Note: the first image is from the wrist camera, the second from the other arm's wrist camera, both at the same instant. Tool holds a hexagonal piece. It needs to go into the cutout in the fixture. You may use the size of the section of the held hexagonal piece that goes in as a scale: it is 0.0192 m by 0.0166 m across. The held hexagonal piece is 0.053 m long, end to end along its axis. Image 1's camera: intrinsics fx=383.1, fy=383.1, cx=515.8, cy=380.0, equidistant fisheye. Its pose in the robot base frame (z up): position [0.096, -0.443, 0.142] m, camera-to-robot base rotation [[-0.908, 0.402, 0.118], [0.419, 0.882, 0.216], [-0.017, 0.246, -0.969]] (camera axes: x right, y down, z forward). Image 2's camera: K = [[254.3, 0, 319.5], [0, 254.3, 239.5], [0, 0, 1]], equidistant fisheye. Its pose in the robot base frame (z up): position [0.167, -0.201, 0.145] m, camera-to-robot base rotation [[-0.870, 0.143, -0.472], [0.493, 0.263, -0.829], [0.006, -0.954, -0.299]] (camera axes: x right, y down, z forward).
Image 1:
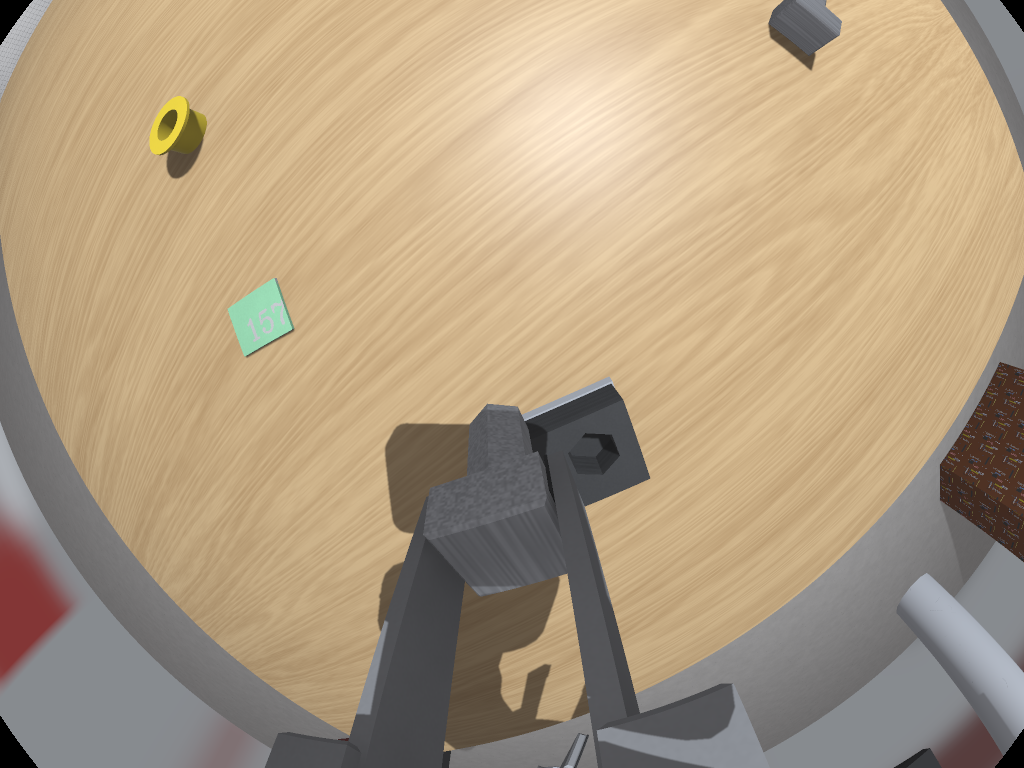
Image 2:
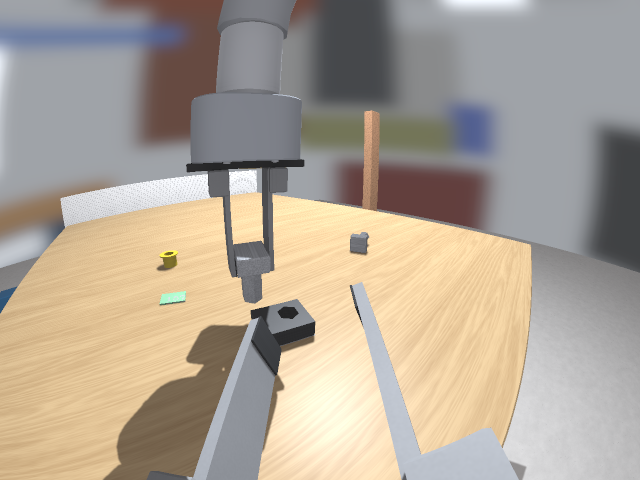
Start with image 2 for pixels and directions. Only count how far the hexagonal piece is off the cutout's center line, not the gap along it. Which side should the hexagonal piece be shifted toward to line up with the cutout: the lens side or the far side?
the lens side
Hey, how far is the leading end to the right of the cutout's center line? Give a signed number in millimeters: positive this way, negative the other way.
-31.6
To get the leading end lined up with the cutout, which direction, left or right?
right
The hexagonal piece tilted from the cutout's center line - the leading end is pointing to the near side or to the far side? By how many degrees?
8° to the far side
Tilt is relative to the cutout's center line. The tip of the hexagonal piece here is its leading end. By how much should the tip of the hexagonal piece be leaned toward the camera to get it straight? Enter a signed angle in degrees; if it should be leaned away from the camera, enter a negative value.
8°
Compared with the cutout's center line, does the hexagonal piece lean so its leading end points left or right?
left
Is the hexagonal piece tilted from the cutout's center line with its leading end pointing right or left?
left
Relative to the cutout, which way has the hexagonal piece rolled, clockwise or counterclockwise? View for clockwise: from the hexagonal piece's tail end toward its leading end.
clockwise
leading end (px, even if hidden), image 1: [499, 425]
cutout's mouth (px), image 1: [594, 454]
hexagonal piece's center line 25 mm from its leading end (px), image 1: [502, 476]
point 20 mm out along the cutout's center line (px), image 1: [607, 486]
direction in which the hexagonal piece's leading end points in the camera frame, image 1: [-0.07, -0.45, 0.89]
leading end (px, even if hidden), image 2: [252, 297]
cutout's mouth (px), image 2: [288, 312]
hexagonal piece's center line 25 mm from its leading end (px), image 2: [251, 276]
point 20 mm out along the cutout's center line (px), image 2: [287, 294]
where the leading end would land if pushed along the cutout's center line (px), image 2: [252, 301]
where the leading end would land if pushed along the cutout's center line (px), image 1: [499, 419]
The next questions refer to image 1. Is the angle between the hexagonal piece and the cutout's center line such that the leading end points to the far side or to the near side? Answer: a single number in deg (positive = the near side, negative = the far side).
8
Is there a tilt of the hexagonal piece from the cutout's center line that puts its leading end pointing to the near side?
yes
